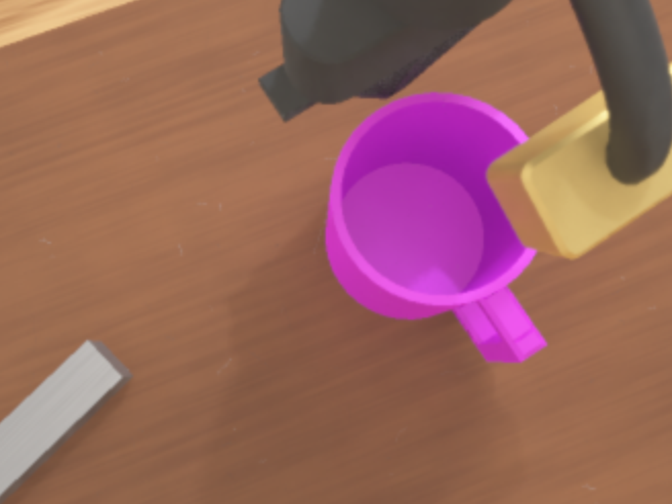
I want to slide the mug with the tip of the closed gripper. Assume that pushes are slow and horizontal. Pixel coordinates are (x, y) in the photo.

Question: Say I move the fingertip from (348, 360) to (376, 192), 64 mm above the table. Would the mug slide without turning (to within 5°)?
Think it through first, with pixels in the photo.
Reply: In the photo, it goes mostly up.
The center of mass is at (426, 234). Projected to the push's height, it's at (439, 220).
The push's line passes left of the center of mass.
Pushing up, left of the center of mass, turns it clockwise.
Answer: No
